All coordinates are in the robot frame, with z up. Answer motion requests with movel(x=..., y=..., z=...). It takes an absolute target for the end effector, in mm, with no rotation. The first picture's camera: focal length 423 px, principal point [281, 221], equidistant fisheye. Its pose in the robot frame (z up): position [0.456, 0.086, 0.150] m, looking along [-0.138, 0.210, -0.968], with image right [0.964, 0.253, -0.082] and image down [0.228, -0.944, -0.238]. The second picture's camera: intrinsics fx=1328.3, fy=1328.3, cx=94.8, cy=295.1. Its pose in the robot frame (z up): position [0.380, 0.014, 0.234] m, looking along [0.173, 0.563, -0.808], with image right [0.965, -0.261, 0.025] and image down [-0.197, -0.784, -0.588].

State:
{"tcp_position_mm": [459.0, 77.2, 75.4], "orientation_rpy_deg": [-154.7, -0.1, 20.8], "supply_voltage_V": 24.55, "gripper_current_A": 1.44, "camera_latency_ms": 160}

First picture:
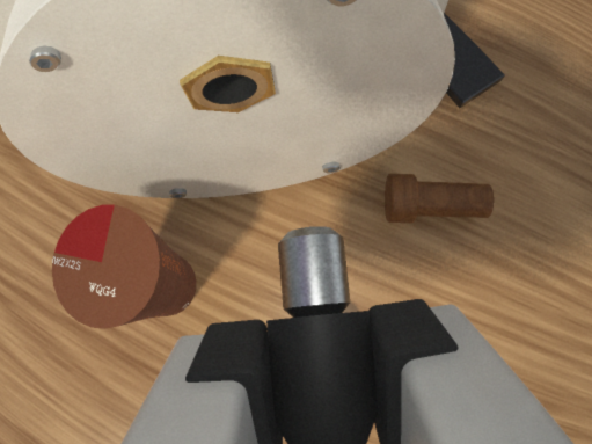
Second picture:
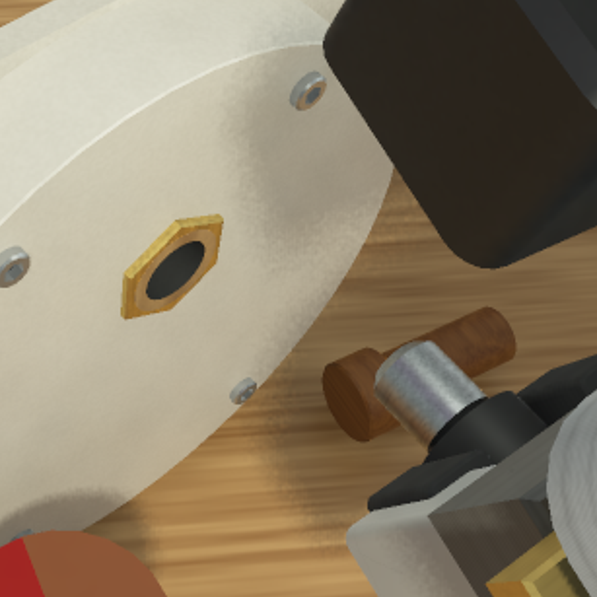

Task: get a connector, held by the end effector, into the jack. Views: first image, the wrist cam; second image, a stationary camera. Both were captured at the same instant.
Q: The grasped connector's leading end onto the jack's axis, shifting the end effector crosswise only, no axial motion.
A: movel(x=448.6, y=72.8, z=69.8)
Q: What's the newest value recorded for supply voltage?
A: 24.55 V
